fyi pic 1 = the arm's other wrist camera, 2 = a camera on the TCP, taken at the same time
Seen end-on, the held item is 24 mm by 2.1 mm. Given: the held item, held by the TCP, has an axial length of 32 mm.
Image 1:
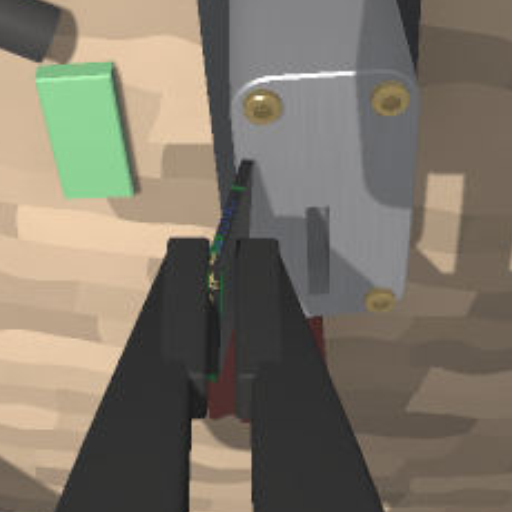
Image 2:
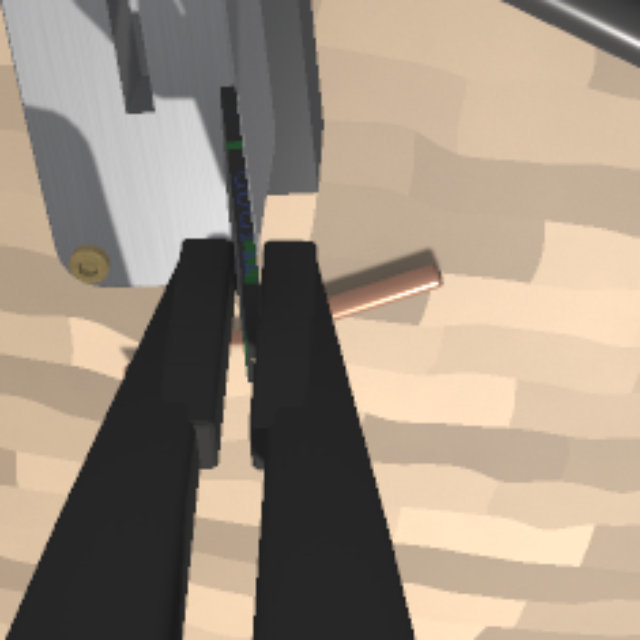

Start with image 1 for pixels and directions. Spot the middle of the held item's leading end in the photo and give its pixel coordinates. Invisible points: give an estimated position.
[244, 219]
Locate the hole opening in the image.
[318, 253]
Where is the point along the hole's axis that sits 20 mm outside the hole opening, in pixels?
[326, 335]
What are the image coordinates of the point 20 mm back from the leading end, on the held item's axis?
[226, 278]
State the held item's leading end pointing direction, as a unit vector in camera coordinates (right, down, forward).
[0.13, -0.33, 0.93]
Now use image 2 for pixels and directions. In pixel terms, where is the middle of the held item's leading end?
[231, 146]
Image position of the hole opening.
[126, 31]
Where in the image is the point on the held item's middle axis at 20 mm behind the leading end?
[244, 257]
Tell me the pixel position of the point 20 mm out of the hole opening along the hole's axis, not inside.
[97, 94]
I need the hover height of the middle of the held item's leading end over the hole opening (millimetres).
5.2
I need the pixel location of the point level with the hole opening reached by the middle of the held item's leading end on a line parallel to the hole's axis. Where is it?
[234, 128]
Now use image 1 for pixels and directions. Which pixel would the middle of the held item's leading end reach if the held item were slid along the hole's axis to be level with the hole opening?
[244, 198]
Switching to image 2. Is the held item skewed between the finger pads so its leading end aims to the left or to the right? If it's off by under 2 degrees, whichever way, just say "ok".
left
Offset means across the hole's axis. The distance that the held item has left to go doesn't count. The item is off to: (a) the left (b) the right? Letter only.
b
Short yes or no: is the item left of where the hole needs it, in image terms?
No
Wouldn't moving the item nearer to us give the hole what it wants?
Yes
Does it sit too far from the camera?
Yes.
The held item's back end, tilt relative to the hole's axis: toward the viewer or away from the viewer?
away
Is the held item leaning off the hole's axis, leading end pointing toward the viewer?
yes
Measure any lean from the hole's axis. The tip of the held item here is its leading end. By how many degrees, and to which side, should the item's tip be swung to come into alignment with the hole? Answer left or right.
15 degrees, right
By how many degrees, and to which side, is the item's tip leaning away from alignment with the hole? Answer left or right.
15 degrees, left
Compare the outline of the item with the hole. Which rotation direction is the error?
Clockwise
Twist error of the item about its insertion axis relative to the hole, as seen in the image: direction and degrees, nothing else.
clockwise 5°
